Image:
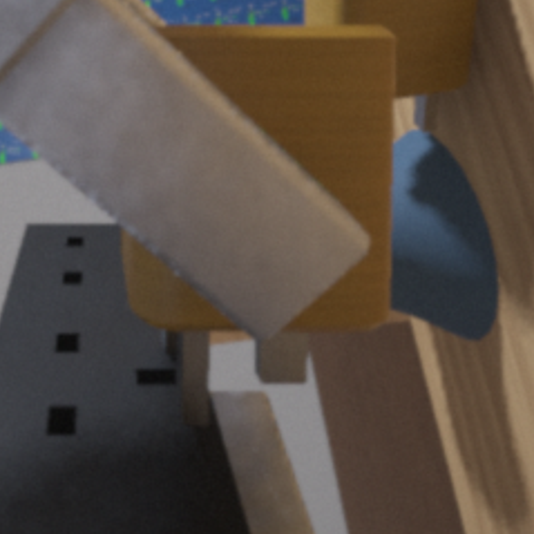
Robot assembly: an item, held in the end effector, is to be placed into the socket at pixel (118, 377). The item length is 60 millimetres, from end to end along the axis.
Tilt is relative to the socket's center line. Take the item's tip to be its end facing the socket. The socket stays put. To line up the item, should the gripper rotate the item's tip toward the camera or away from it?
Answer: Rotate the tip 6° away from the camera.
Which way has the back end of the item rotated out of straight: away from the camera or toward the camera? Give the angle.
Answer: Away from the camera, 6°
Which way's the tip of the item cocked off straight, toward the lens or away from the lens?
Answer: Toward
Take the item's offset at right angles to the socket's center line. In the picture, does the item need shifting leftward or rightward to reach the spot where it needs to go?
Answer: It needs shifting leftward.
